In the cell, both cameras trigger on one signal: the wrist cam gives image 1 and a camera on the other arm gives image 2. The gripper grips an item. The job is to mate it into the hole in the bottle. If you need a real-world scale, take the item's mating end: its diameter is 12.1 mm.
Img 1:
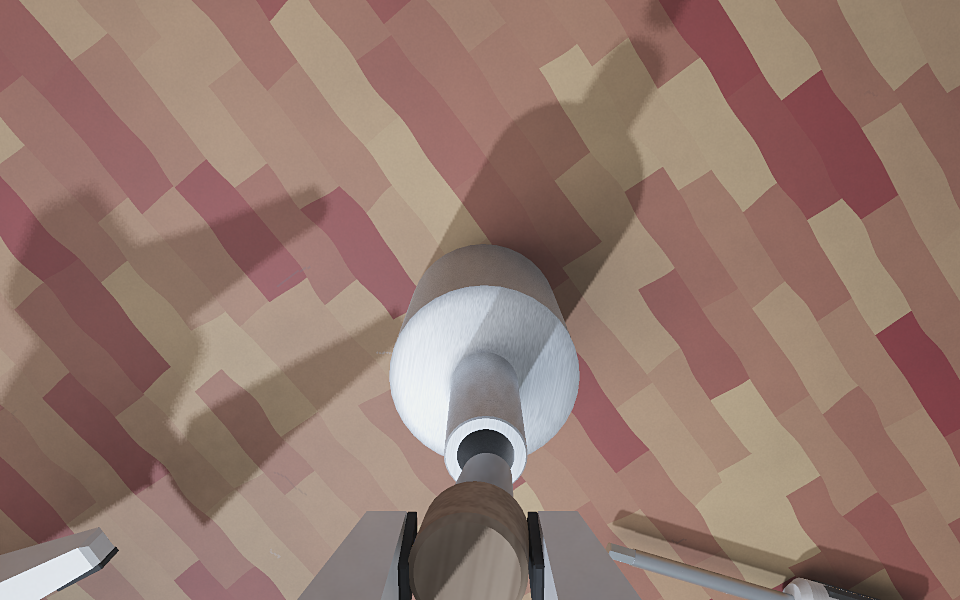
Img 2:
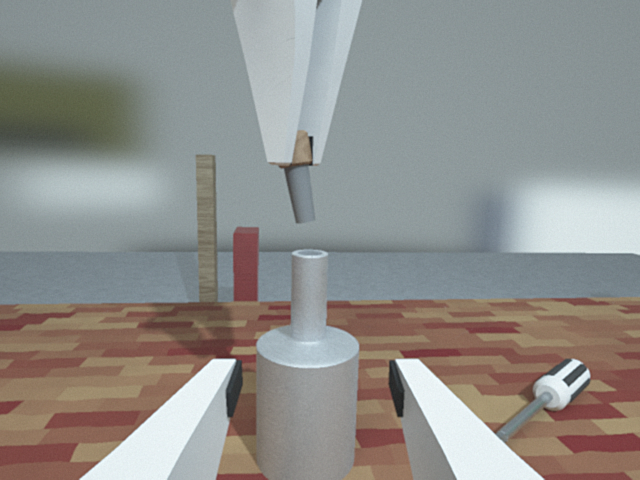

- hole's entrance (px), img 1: [485, 455]
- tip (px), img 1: [486, 478]
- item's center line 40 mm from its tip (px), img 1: [469, 563]
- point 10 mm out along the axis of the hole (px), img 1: [486, 477]
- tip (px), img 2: [305, 221]
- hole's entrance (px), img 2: [309, 253]
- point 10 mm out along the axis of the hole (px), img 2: [310, 233]
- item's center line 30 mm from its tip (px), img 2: [295, 161]
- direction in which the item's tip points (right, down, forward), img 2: [0.17, 0.98, 0.14]
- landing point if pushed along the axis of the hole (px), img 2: [305, 252]
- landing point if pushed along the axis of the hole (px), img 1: [486, 443]
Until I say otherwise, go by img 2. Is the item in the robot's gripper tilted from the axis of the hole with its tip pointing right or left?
right
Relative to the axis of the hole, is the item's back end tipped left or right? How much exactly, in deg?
left, 11°
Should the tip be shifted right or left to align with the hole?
right
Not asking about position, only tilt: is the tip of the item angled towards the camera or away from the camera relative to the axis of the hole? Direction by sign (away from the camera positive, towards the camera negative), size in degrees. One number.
-2
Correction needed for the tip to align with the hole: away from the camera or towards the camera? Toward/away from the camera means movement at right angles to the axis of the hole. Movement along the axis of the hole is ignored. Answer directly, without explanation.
towards
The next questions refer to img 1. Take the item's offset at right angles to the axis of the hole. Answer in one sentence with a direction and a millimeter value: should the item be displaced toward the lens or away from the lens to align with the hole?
It should be displaced 3 mm away from the lens.
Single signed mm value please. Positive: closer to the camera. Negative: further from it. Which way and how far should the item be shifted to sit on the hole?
-3
